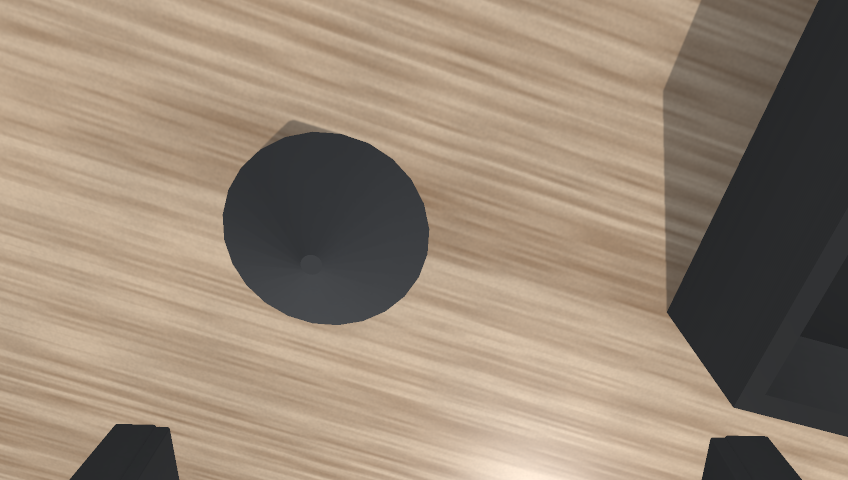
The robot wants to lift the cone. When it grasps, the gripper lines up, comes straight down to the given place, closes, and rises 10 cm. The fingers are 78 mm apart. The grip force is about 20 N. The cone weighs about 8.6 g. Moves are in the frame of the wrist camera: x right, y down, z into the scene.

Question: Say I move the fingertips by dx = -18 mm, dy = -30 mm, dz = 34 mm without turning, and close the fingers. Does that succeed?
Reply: No.

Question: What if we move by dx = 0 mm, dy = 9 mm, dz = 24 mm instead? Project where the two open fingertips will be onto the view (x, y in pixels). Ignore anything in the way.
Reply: [228, 462] and [643, 471]
